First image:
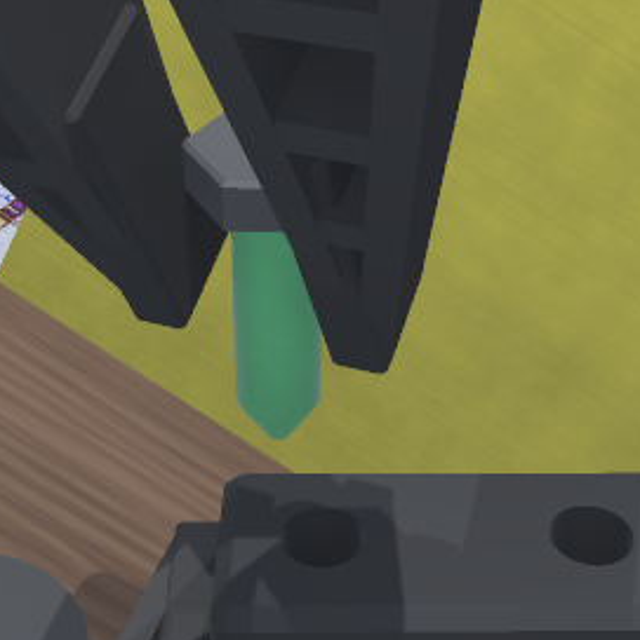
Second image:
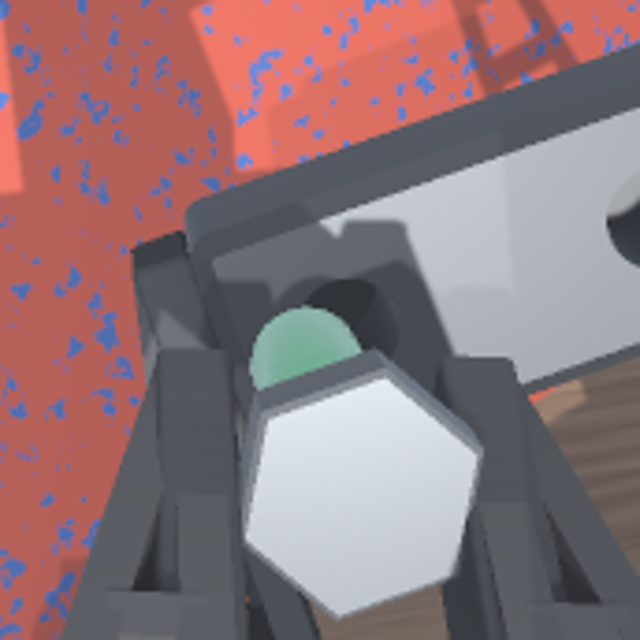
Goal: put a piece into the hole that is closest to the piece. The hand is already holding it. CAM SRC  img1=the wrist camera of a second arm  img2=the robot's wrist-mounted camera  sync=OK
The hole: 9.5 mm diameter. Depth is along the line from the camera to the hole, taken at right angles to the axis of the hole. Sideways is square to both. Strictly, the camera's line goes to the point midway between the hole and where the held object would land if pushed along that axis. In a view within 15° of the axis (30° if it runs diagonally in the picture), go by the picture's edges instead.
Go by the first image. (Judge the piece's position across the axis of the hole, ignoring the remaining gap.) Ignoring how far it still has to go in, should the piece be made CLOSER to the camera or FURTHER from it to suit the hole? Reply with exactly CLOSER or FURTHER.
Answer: CLOSER
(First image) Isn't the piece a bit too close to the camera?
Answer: No
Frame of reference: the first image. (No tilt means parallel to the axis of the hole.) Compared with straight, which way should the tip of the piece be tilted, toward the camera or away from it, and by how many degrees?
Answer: Toward the camera, 2°
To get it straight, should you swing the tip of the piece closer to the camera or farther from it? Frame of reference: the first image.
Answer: closer
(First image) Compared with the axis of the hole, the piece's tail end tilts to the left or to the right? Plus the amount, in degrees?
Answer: right, 1°
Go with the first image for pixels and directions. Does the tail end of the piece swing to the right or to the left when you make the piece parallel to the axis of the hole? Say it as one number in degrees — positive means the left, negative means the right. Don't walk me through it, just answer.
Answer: 1
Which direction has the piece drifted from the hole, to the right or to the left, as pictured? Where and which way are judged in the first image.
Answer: It has drifted to the left.
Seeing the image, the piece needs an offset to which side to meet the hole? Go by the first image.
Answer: The right
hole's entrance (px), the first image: (322, 536)
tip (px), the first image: (278, 431)
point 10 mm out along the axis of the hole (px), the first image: (322, 467)
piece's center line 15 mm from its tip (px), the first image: (278, 321)
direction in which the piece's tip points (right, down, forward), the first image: [-0.04, 0.84, 0.55]
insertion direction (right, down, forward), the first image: [-0.02, 0.85, 0.52]
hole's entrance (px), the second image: (348, 329)
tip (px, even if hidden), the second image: (298, 341)
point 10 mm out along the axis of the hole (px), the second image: (362, 359)
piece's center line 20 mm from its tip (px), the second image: (329, 419)
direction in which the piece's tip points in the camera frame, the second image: [-0.04, -0.07, 1.00]
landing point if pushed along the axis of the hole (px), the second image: (285, 306)
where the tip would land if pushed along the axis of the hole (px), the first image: (280, 512)
